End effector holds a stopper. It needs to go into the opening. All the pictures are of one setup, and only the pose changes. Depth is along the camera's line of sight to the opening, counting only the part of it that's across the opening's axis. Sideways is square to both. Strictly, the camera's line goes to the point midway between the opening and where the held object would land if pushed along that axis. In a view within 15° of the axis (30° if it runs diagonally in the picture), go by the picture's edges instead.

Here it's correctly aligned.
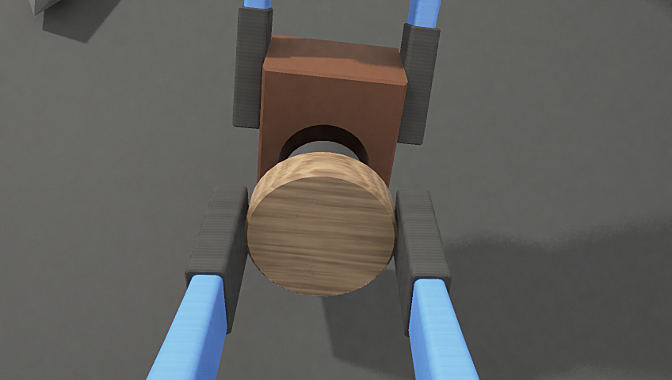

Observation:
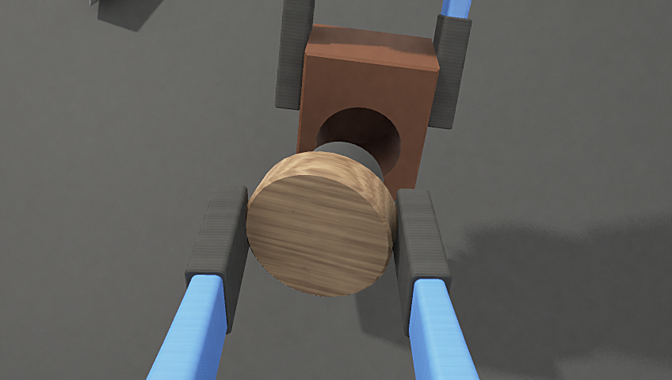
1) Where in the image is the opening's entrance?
(358, 146)

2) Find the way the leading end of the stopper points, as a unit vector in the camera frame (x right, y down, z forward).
[0.22, -0.49, 0.84]

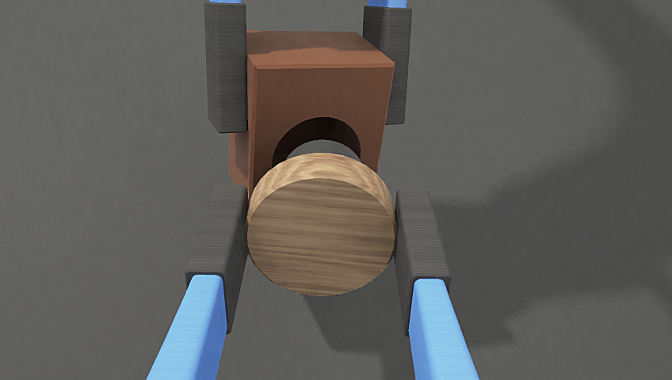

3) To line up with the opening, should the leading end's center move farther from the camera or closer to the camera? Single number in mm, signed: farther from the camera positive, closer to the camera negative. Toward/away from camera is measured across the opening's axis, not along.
-3.5

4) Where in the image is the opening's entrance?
(317, 159)

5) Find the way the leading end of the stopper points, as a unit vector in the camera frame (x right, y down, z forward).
[-0.01, -0.53, 0.85]

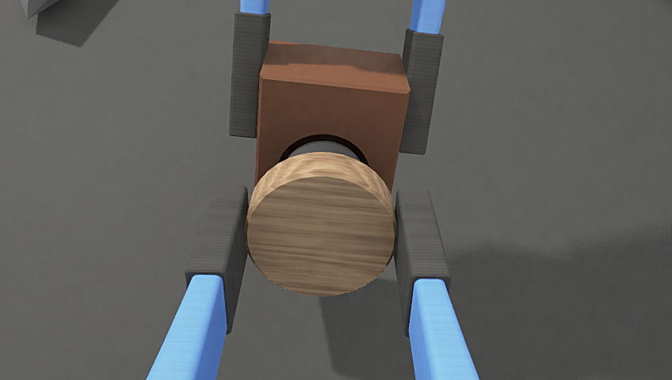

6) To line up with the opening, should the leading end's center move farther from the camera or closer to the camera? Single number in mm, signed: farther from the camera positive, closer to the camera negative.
-0.2

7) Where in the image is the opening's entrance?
(323, 176)

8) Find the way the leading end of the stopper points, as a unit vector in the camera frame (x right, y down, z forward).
[-0.01, -0.51, 0.86]

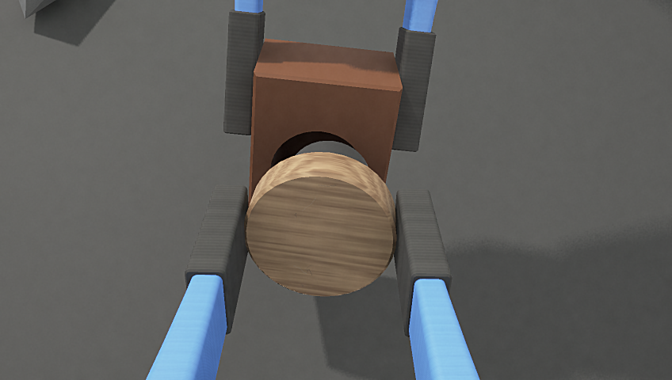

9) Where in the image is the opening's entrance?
(316, 173)

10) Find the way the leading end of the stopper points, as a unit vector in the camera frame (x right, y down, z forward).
[0.06, -0.51, 0.86]

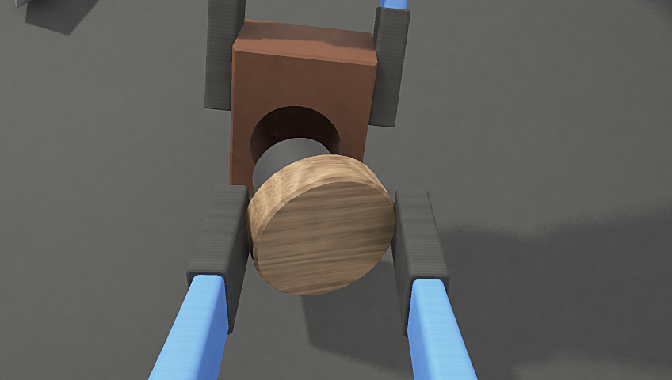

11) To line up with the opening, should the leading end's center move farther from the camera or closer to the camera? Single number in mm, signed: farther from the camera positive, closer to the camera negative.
-3.0

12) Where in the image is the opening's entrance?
(295, 148)

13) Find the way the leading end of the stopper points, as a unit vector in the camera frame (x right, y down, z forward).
[-0.35, -0.57, 0.75]

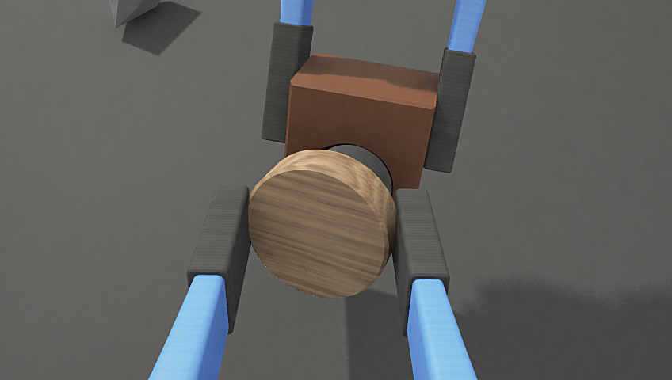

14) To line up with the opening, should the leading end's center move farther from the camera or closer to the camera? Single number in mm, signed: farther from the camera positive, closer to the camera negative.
+3.1

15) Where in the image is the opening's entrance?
(347, 186)

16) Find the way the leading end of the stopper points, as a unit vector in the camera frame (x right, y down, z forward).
[0.32, -0.44, 0.84]

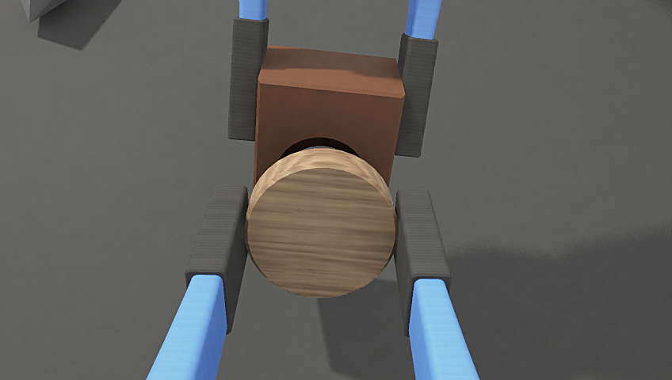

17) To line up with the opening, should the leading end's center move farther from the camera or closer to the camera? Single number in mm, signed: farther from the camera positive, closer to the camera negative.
-0.1

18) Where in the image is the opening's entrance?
(320, 178)

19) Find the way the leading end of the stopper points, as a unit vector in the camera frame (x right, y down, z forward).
[-0.04, -0.41, 0.91]
